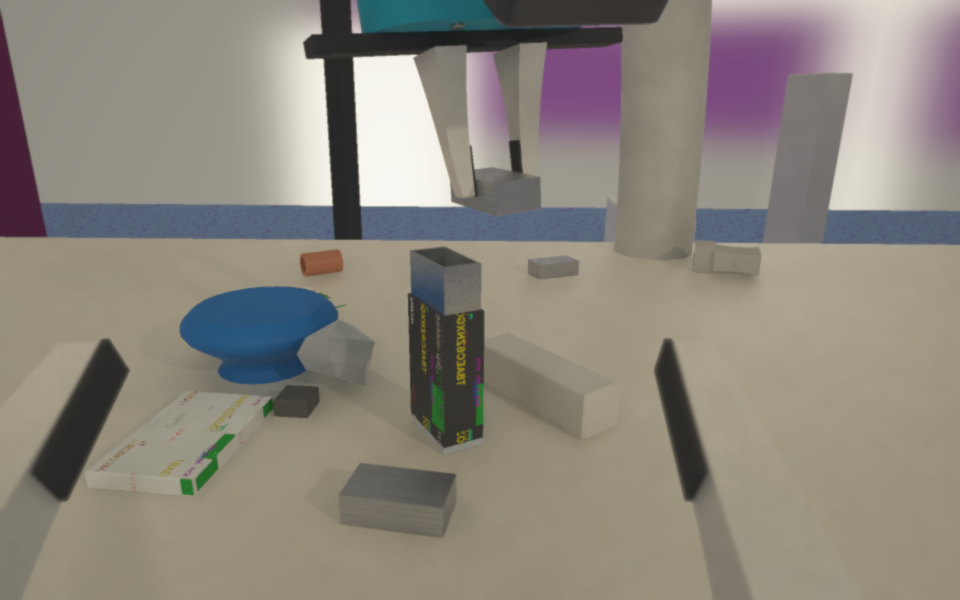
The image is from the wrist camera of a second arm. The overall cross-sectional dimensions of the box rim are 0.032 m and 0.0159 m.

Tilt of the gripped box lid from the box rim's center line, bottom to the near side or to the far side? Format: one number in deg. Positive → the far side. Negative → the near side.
2
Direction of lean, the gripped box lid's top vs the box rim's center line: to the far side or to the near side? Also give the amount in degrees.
near side, 2 deg
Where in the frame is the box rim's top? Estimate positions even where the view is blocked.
(444, 256)
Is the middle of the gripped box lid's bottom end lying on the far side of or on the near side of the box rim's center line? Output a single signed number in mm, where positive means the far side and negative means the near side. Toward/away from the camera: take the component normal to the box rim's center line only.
4.6
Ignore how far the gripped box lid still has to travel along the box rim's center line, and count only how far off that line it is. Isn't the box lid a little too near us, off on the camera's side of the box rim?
No
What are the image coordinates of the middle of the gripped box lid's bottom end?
(494, 205)
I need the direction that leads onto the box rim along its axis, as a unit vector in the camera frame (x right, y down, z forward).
[-0.01, 0.95, 0.31]
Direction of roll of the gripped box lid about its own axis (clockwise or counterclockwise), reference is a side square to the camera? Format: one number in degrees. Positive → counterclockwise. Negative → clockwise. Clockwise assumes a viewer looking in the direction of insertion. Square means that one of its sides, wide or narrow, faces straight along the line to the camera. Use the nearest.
30
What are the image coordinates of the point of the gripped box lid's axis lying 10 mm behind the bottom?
(493, 180)
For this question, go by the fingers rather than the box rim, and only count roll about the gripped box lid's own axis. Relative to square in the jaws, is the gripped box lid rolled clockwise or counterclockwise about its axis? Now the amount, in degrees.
0 deg
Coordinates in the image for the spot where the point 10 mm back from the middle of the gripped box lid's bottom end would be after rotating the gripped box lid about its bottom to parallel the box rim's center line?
(494, 179)
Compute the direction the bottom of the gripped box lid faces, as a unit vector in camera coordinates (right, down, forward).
[0.05, 0.94, 0.34]
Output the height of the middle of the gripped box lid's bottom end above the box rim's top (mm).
19.7 mm
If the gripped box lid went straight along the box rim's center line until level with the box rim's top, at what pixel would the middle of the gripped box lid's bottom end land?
(493, 254)
